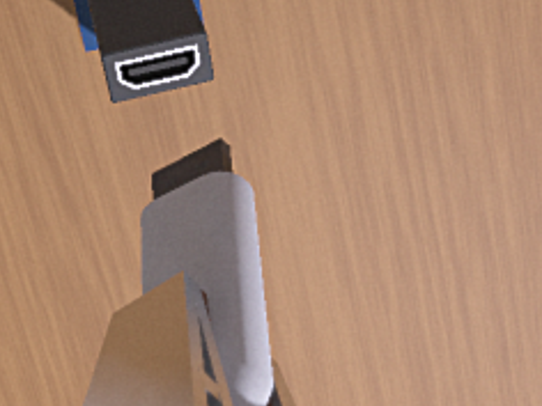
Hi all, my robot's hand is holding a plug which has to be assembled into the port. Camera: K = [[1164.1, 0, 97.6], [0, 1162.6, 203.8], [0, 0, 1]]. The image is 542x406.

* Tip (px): (193, 161)
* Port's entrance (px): (158, 68)
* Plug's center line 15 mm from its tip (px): (197, 231)
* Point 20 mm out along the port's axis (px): (175, 120)
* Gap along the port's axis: 34.3 mm
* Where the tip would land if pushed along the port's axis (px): (162, 67)

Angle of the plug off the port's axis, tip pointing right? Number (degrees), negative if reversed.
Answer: 11

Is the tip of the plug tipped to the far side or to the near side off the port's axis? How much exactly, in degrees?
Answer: 13 degrees to the near side

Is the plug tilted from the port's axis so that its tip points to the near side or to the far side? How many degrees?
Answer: 13 degrees to the near side

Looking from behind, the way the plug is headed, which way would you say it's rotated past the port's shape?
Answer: Counterclockwise.

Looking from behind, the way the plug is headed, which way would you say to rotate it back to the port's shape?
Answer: Clockwise.
